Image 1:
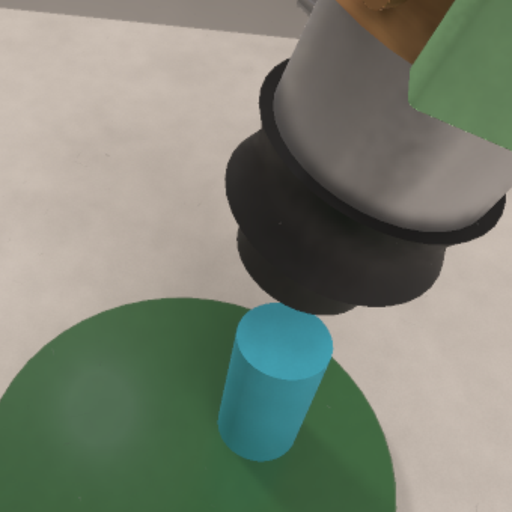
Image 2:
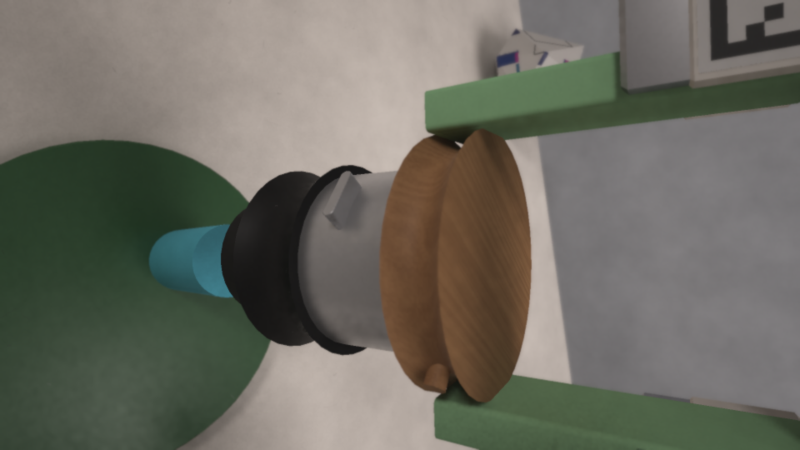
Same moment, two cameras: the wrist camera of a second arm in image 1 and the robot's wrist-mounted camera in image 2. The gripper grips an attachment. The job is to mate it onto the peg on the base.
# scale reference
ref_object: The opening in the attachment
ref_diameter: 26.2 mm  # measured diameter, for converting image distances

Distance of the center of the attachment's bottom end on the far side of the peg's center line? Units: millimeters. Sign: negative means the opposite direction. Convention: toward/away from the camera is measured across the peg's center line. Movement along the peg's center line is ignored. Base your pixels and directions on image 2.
-1.6
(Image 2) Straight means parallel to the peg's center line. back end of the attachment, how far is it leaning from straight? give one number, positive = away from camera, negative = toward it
+13°
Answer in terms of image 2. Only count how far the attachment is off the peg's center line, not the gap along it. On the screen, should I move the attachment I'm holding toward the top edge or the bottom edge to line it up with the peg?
bottom
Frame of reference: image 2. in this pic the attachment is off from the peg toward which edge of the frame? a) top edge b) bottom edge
a
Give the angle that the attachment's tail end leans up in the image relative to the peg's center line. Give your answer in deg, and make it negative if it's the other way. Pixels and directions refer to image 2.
-1
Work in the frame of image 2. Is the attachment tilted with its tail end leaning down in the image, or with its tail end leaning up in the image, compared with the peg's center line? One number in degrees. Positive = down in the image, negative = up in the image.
1
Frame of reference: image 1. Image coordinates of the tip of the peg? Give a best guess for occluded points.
(284, 339)
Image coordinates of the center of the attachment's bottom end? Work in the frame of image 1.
(304, 255)
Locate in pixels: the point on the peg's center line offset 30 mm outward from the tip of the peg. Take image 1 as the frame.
(310, 259)
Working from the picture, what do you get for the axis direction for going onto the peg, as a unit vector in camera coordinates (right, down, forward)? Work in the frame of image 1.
[-0.06, 0.61, 0.79]
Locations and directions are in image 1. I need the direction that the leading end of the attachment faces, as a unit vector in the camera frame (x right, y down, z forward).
[-0.26, 0.52, 0.81]
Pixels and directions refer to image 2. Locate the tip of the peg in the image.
(230, 260)
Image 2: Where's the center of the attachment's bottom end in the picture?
(267, 256)
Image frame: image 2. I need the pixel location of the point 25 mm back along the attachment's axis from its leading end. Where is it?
(330, 258)
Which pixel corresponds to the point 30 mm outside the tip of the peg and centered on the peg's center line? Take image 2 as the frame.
(273, 261)
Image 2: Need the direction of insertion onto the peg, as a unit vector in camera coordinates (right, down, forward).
[-0.71, 0.05, 0.70]
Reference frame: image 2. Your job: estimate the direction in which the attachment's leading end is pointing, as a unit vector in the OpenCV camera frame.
[-0.85, 0.02, 0.52]
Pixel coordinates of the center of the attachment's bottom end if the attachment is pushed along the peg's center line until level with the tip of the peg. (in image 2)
(225, 256)
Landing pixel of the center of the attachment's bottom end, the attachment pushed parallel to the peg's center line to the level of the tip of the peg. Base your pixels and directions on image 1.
(280, 333)
